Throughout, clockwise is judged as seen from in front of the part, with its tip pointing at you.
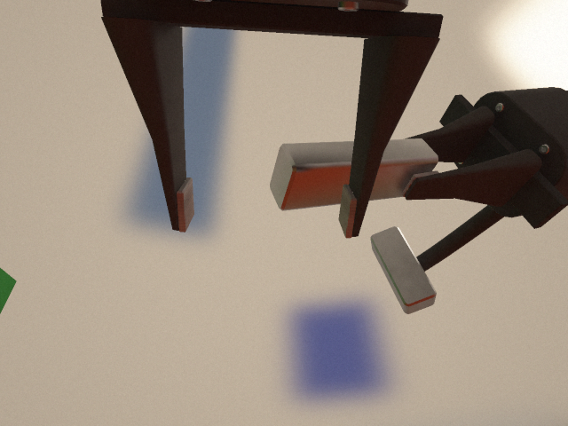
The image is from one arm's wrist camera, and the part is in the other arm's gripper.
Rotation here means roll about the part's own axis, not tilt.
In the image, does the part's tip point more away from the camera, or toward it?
toward

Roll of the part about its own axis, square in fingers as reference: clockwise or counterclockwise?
counterclockwise
